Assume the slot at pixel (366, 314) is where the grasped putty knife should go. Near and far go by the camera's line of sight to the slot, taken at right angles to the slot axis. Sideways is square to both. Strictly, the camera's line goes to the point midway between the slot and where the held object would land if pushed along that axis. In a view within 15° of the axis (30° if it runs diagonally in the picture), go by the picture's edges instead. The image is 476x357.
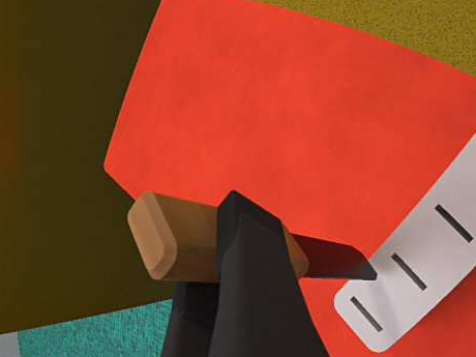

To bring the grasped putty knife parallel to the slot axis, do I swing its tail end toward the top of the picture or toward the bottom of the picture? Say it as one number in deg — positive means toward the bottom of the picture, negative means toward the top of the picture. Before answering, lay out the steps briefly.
Tip at (369, 263)
50 mm back along its center line: (320, 257)
If it were straight, that would be at (324, 279)
The difference has a component of 21.7 px toward the top of the picture
At about 2.54 px/mm, that's 21.7 / 2.54 = 8.5 mm
Its tail end leans asin(8.5 / 50) = 10° that way, so its tip points toward the bottom of the picture
Answer: 10
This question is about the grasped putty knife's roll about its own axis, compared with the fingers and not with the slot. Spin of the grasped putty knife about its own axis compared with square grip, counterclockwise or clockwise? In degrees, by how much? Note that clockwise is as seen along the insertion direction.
1° clockwise
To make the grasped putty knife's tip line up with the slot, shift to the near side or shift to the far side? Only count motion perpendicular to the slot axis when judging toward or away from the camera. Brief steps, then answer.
Tip at (369, 263), slot at (366, 314)
Gap along the axis ≈ 1.3 mm
Pushed straight in, it lands at (370, 263)
Its miss has a component of 26.3 px to the near side
Scale that way ≈ 1.8 px/mm
Offset = 26.3 / 1.8 = 14.6 mm
Answer: Far side
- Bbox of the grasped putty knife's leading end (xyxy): [361, 253, 377, 274]
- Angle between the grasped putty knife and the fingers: 58°
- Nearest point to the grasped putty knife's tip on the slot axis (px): (365, 314)
